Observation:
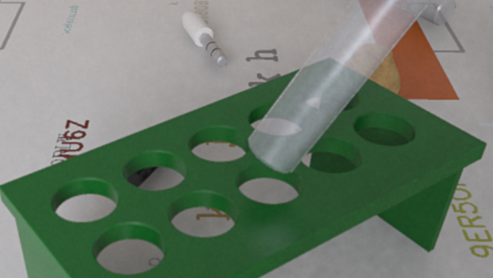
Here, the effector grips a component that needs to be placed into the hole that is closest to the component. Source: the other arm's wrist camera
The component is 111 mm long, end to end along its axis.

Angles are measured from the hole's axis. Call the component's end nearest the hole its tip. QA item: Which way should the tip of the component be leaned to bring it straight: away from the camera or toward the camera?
The tip should be leaned 14° away from the camera.

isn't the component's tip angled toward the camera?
yes

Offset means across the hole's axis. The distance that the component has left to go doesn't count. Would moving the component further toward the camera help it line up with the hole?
No

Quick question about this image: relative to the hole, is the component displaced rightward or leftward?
It's displaced leftward.

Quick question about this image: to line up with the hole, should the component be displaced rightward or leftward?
It should be displaced rightward.

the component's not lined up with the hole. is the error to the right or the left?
to the left

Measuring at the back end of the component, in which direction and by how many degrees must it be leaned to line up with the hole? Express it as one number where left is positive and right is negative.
+29°
